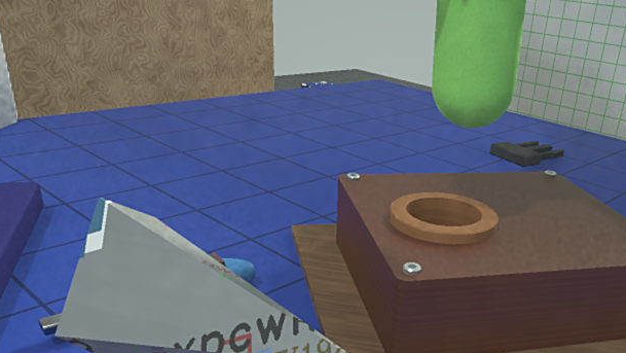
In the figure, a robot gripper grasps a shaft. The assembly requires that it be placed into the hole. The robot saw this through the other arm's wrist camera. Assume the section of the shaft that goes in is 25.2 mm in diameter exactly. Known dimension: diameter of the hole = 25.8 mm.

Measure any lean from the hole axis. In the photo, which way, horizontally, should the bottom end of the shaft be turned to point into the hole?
Left
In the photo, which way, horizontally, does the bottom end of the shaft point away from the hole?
Right
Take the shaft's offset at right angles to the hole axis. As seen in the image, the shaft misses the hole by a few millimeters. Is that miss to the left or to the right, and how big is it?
To the right, 4.7 mm
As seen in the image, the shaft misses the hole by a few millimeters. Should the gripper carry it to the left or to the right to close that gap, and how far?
To the left, 4.7 mm
